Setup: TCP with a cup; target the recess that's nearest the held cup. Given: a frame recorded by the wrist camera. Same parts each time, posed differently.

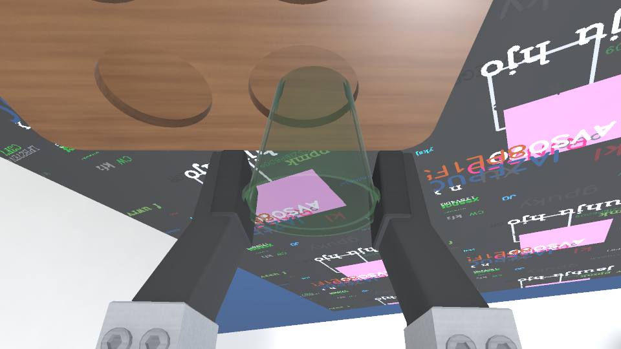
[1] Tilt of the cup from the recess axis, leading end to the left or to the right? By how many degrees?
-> right, 2°
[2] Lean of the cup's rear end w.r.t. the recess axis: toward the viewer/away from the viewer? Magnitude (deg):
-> away, 2°
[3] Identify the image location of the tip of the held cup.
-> [313, 95]
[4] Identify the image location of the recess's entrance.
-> [303, 91]
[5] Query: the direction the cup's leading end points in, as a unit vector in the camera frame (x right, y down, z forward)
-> [0.02, -0.85, 0.52]

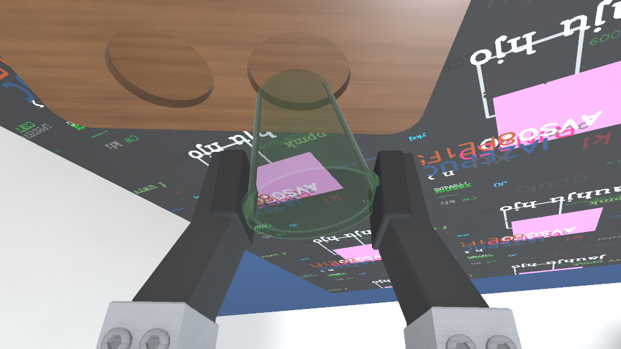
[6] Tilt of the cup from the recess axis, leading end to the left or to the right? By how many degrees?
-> left, 10°
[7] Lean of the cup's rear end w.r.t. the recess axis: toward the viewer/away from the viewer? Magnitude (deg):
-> toward, 4°
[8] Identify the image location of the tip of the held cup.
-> [294, 99]
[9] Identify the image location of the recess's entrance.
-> [298, 76]
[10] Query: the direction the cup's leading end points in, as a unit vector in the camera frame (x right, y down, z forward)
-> [-0.15, -0.81, 0.56]

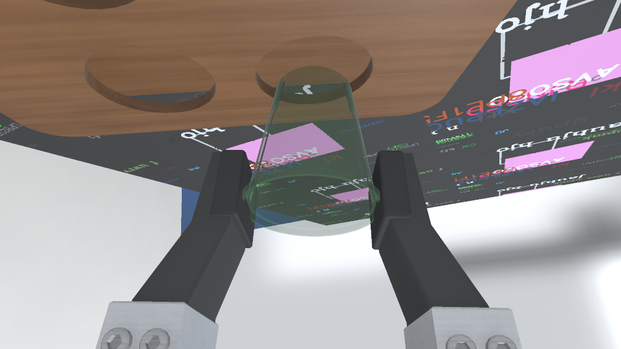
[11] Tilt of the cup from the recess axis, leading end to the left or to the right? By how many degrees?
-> right, 5°
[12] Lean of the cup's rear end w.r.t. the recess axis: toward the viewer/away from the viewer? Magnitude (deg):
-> toward, 14°
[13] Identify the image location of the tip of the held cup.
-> [313, 95]
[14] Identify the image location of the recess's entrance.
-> [314, 75]
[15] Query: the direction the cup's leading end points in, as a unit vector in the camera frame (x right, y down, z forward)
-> [0.02, -0.85, 0.52]

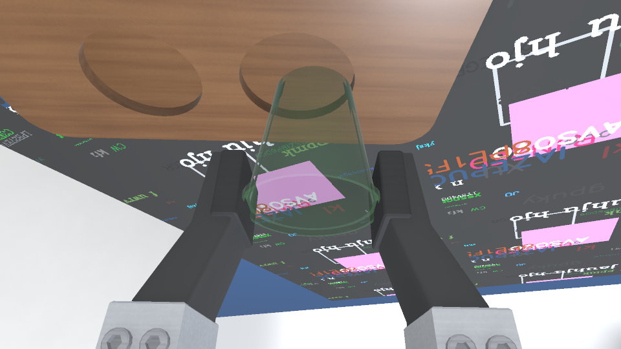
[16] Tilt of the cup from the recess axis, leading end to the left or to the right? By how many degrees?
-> 0°
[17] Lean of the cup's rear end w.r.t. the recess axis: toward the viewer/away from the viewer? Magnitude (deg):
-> 0°
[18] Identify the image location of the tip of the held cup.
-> [313, 95]
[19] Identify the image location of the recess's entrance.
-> [297, 81]
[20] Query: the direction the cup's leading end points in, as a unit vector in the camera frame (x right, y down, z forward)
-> [0.02, -0.85, 0.52]

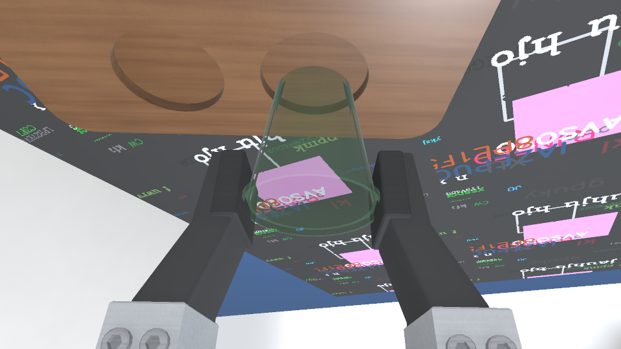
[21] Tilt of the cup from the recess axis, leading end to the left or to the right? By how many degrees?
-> 0°
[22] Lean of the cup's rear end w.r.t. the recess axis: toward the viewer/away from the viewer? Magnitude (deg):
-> 0°
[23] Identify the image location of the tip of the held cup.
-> [313, 95]
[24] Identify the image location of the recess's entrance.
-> [314, 78]
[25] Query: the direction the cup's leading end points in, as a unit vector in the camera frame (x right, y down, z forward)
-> [0.02, -0.85, 0.52]

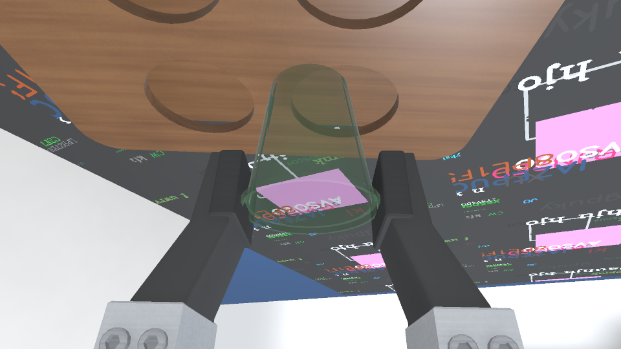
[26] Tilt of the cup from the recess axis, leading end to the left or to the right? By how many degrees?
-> left, 3°
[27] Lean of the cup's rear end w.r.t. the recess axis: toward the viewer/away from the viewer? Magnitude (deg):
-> away, 1°
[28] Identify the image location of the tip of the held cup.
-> [309, 92]
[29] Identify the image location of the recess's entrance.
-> [343, 105]
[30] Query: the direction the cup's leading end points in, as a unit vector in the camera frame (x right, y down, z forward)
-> [-0.01, -0.88, 0.47]

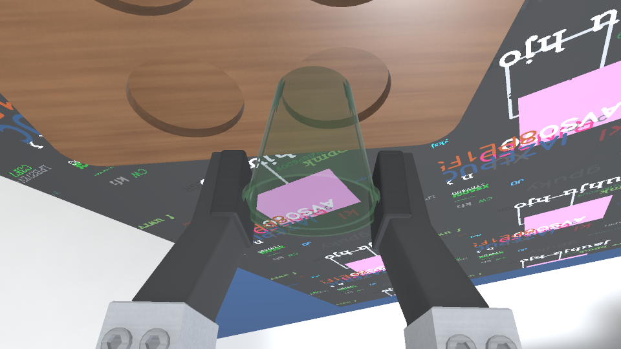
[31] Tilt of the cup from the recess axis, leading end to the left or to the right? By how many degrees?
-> right, 7°
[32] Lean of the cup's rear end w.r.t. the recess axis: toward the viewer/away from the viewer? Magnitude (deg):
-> away, 1°
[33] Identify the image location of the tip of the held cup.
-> [313, 95]
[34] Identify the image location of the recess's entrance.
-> [336, 93]
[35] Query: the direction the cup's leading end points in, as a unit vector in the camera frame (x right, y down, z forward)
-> [0.02, -0.85, 0.52]
